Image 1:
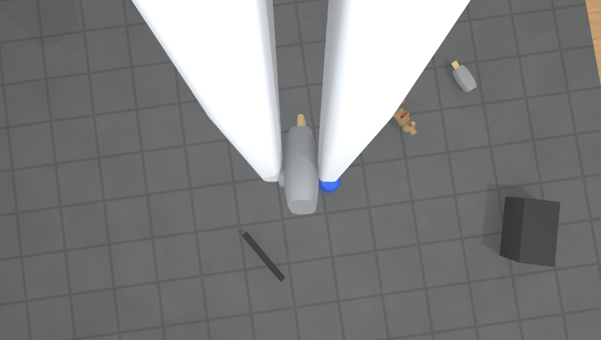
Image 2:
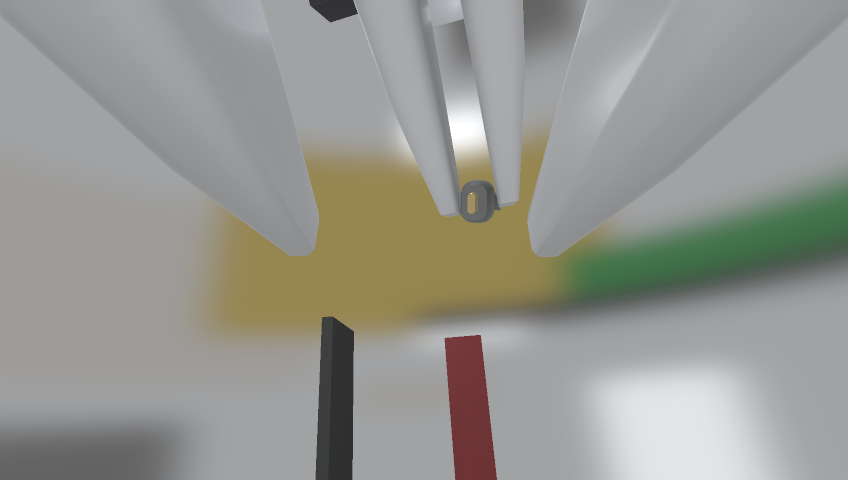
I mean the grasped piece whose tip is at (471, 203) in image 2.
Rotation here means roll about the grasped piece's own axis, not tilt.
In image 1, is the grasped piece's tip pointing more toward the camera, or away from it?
Away
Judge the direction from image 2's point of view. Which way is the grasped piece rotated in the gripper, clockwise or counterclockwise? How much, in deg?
11° clockwise
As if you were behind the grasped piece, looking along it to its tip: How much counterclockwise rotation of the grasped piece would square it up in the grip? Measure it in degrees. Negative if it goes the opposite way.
-11
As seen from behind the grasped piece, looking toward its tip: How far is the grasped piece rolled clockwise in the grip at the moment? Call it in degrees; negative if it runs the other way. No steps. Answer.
-11
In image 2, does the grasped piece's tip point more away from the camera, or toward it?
Toward
